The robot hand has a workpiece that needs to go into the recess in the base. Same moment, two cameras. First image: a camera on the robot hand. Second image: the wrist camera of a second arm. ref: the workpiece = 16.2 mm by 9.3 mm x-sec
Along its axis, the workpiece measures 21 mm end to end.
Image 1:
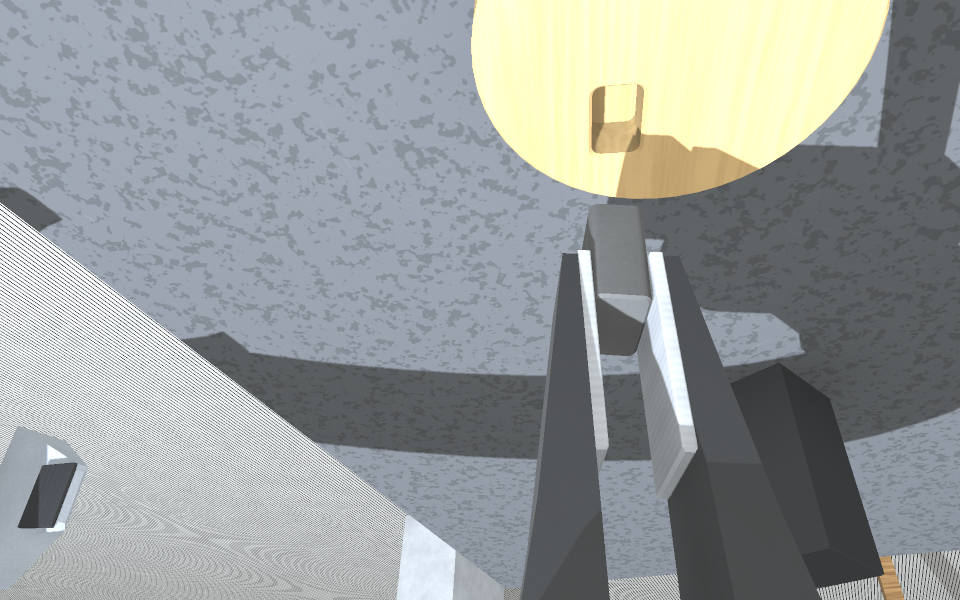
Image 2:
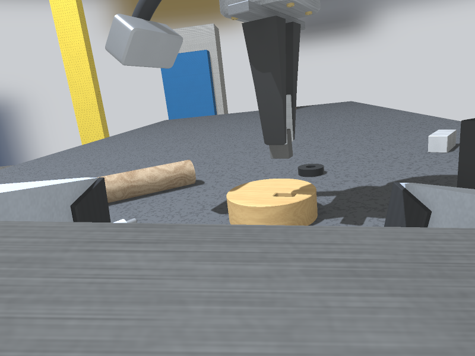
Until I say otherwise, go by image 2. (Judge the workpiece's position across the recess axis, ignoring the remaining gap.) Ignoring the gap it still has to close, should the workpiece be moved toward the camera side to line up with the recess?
No
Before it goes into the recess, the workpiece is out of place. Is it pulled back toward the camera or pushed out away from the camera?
Pulled back
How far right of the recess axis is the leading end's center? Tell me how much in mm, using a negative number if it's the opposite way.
0
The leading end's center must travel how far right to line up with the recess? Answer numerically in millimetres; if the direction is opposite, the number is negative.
0
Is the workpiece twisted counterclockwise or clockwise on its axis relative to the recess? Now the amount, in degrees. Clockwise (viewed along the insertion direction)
7 deg clockwise
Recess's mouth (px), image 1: (617, 122)
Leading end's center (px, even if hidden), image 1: (609, 235)
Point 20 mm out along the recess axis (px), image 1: (625, 187)
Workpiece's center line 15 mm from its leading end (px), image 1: (613, 298)
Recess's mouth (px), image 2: (284, 194)
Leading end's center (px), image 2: (281, 157)
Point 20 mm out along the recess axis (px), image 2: (283, 170)
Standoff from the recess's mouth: 32 mm
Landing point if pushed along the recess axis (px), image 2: (284, 196)
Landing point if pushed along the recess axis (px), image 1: (598, 127)
